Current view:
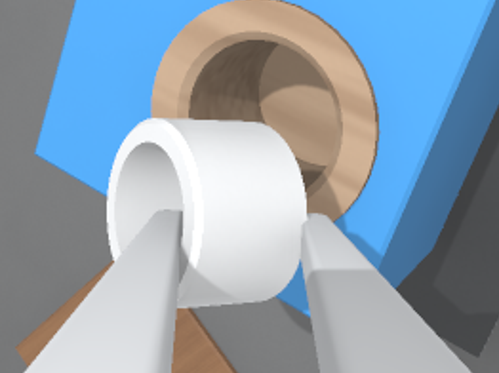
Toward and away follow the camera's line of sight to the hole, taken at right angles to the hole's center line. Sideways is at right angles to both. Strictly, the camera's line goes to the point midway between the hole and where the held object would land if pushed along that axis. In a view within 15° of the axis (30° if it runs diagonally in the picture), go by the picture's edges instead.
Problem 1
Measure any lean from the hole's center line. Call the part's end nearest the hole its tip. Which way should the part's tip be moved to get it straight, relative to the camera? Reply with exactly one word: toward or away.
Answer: away

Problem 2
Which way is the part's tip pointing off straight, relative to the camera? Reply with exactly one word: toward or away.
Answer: toward

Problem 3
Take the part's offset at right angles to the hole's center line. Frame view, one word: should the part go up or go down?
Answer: up

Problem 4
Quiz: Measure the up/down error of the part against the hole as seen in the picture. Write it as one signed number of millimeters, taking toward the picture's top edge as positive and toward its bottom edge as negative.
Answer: -11 mm

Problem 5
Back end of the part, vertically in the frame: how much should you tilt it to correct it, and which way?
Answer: 20°, down

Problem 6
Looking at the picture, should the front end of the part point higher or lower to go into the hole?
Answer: higher

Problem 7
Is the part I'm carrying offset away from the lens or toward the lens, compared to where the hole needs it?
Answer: It's offset toward the lens.

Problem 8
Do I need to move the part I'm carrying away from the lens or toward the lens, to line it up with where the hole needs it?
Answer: I need to move it away from the lens.
